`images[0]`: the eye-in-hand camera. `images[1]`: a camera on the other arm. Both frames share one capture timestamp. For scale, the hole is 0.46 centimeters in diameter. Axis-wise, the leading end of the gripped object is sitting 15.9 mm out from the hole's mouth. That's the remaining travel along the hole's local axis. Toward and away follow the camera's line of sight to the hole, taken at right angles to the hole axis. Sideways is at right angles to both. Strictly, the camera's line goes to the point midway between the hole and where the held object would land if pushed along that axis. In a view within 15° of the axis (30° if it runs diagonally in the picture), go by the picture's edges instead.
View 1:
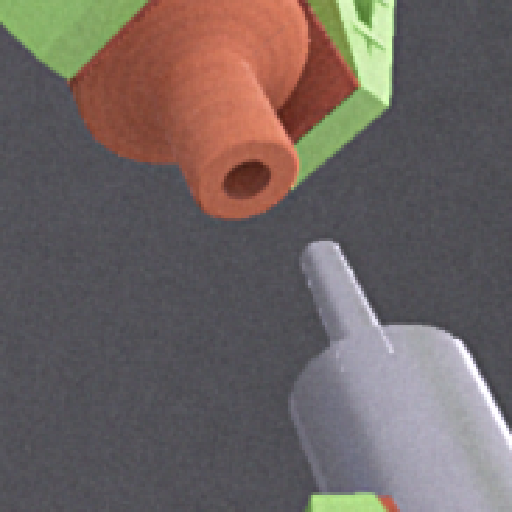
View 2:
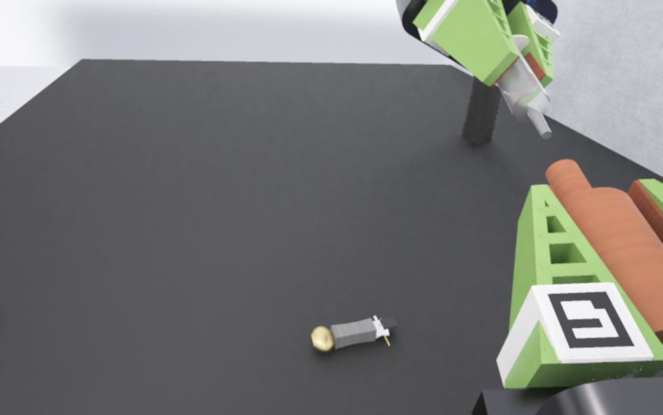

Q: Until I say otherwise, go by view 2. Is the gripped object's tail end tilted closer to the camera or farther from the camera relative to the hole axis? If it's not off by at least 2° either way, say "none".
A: Farther

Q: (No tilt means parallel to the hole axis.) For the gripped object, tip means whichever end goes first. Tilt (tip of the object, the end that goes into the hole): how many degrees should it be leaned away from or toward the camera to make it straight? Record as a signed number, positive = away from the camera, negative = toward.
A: 3°

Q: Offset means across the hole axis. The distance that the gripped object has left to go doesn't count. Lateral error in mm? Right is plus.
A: 1.7 mm

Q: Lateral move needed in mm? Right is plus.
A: -1.7 mm

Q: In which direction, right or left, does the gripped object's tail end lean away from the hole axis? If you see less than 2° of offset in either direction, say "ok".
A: ok

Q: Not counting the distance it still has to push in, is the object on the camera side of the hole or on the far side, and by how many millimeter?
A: On the camera side, 2.2 mm.
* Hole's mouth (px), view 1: [246, 180]
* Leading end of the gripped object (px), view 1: [319, 255]
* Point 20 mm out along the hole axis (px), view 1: [308, 302]
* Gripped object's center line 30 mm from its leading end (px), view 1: [418, 477]
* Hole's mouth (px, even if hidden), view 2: [560, 170]
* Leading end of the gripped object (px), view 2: [546, 135]
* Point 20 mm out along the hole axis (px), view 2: [540, 134]
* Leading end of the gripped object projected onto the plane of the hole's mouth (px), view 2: [563, 163]
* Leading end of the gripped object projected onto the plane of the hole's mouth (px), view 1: [268, 160]
